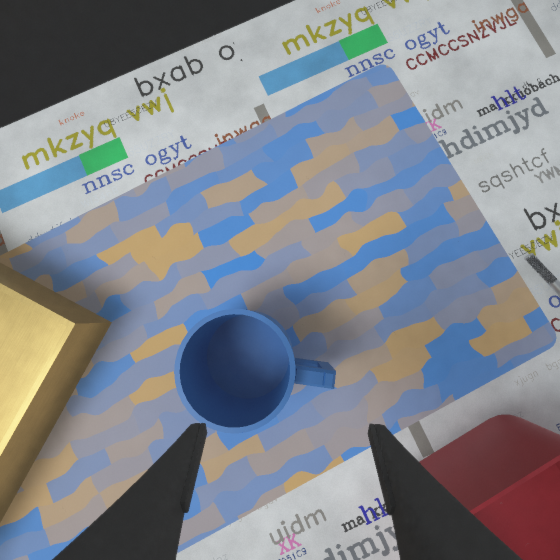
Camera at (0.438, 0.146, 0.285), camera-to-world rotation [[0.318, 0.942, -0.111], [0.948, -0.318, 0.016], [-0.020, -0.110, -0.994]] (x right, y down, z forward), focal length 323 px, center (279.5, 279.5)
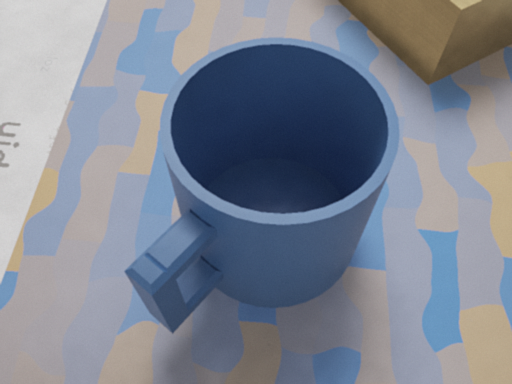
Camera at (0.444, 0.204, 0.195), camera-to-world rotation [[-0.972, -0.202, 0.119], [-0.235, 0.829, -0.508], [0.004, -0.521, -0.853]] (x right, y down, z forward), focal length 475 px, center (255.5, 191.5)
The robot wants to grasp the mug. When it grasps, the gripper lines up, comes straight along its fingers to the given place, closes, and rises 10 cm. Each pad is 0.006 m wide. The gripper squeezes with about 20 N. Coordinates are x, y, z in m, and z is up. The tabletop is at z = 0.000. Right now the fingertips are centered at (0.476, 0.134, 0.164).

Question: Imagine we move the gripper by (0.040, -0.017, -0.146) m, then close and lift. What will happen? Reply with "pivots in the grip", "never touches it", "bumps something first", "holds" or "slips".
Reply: never touches it
